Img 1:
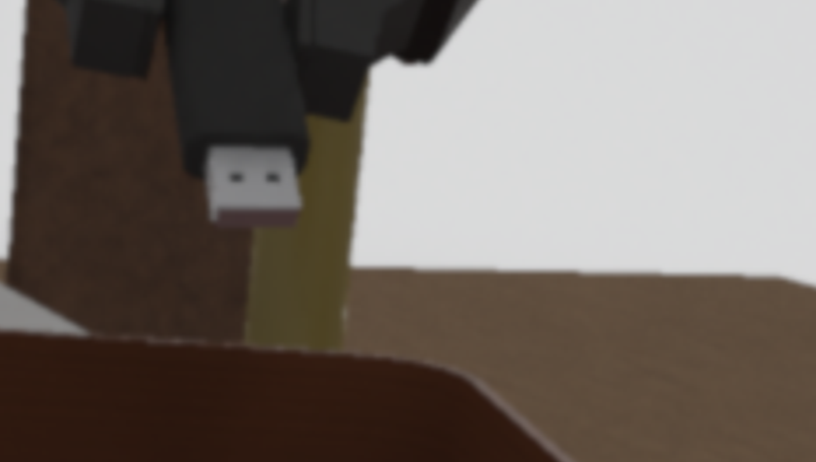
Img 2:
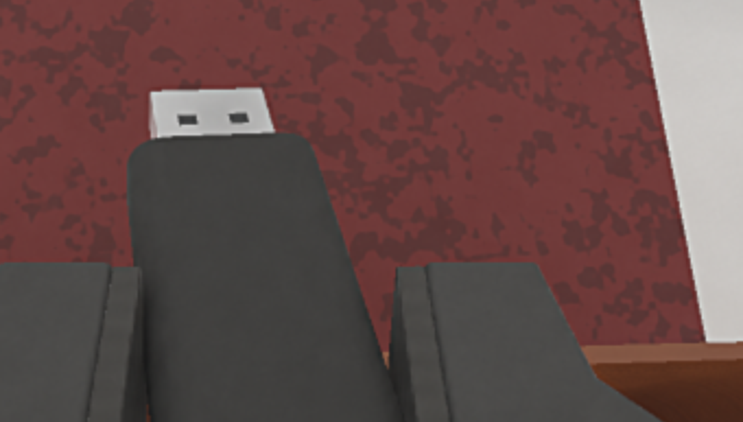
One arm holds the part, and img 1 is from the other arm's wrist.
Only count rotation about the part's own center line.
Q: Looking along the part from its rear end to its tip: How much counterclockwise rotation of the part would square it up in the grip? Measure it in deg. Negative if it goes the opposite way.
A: 4
